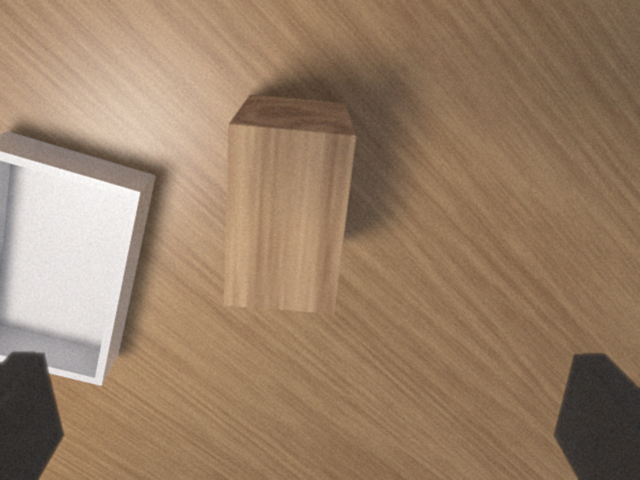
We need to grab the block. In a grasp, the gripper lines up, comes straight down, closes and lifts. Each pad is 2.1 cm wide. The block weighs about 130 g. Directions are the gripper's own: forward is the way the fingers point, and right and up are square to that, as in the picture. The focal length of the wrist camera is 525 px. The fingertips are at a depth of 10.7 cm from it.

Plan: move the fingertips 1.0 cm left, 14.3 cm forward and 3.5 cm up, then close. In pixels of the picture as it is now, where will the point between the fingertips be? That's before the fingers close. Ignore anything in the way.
[289, 101]

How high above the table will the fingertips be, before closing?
2.5 cm

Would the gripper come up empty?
No.

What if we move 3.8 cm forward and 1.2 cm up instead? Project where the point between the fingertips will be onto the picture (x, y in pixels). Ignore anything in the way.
[311, 257]

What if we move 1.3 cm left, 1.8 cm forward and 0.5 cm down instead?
[257, 361]
